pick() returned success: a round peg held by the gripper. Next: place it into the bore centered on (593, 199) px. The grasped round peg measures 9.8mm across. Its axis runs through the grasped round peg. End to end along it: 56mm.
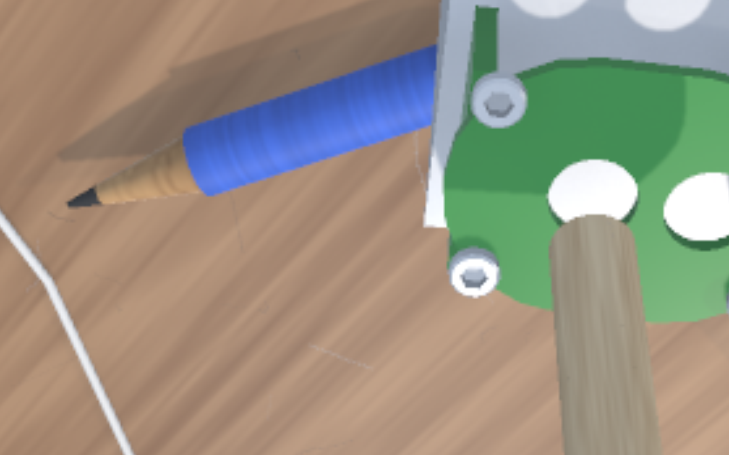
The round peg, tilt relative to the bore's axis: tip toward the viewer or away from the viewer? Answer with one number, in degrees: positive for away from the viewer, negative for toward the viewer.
-6
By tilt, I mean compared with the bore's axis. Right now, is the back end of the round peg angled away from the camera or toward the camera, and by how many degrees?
Away from the camera, 6 degrees
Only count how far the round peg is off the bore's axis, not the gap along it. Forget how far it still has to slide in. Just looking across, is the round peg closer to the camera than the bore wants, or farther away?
closer
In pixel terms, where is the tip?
x=592, y=248
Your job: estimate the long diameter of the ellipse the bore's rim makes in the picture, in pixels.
91 px
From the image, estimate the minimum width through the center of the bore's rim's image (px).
78 px
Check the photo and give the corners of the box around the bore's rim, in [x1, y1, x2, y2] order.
[547, 159, 638, 238]
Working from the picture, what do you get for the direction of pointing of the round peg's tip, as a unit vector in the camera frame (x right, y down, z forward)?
[0.00, -0.74, 0.67]
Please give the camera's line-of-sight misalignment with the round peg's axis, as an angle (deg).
39 deg
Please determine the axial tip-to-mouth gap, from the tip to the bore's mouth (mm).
23.2 mm
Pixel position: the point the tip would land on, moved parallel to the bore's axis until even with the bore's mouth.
x=585, y=145
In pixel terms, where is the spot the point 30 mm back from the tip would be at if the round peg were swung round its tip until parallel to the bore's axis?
x=602, y=414
